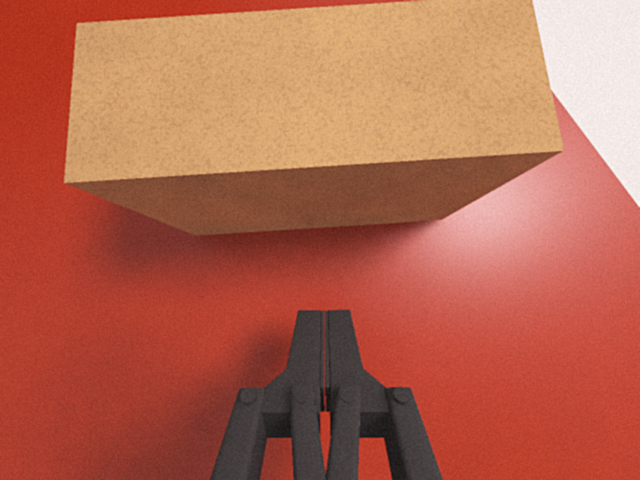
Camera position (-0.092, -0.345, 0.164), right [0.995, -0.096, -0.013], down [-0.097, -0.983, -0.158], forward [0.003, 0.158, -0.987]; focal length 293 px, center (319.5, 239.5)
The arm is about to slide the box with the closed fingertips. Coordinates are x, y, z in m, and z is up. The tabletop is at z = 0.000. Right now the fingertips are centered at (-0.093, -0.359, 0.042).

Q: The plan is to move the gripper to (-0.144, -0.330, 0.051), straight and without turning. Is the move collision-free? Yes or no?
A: Yes

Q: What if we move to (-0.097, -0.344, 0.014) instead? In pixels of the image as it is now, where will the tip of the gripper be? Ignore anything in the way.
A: (313, 285)
